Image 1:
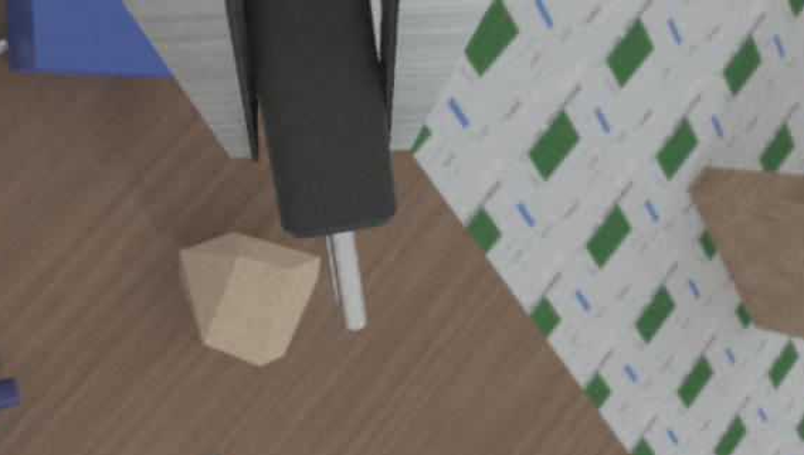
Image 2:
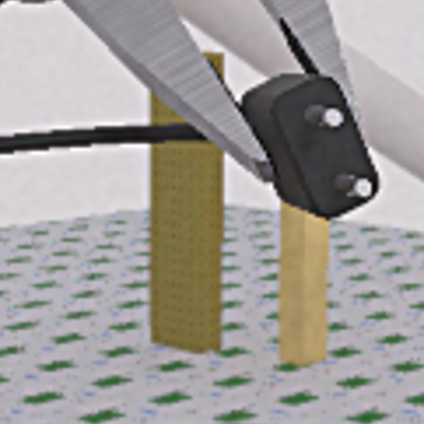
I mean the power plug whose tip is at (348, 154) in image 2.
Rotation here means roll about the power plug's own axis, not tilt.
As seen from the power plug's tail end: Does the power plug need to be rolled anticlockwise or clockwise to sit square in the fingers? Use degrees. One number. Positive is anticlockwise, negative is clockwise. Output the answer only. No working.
-5

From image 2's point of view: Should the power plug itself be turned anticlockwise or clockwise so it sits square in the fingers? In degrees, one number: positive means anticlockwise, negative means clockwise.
5

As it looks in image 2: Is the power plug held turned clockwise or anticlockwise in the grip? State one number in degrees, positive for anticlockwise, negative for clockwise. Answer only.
-5
